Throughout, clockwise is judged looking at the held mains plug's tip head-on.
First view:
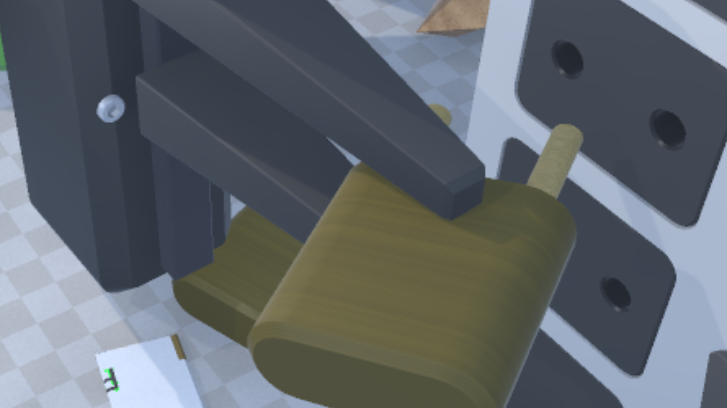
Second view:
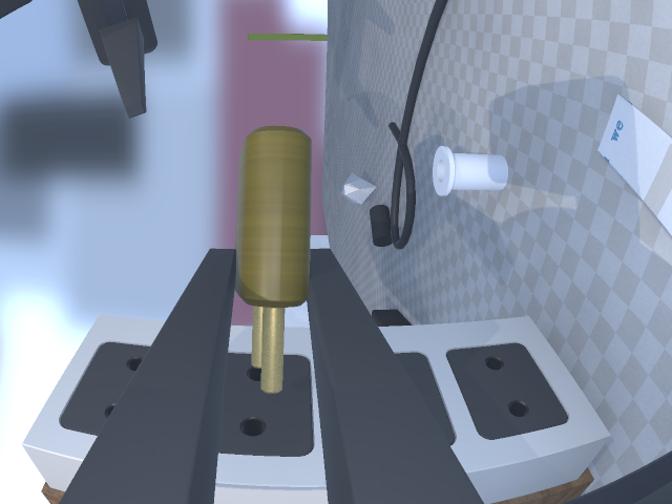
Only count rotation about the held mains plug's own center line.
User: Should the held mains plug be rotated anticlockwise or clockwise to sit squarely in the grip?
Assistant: anticlockwise
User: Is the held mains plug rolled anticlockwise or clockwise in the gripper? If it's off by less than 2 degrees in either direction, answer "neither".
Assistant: clockwise
